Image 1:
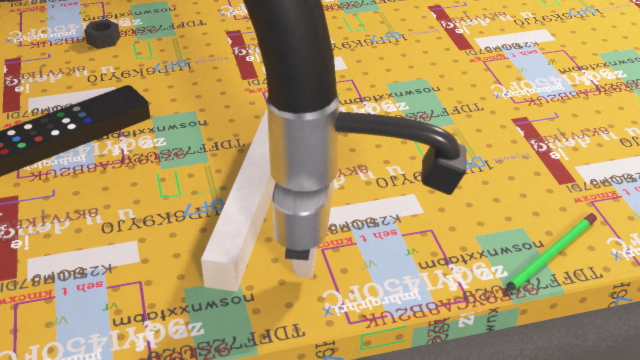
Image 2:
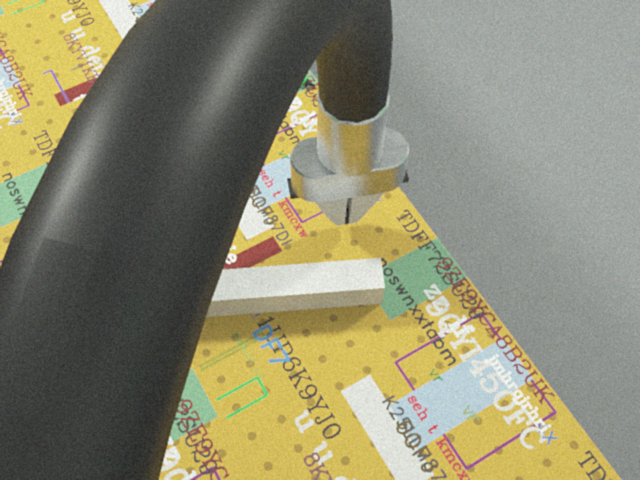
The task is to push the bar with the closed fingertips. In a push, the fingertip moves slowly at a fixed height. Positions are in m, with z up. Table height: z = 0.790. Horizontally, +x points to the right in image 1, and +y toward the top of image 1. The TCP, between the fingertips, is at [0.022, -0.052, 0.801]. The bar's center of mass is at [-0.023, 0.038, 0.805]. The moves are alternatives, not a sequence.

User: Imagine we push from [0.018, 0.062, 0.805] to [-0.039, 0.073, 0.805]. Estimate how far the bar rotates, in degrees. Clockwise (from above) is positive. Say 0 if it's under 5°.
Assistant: -24

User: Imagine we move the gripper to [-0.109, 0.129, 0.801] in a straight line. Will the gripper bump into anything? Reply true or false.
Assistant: true

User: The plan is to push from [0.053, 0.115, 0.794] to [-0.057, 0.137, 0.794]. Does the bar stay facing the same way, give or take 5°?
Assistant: No.

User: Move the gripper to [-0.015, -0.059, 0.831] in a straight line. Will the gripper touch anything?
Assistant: No

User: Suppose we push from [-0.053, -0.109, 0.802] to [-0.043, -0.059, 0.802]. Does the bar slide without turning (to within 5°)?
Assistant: Yes.
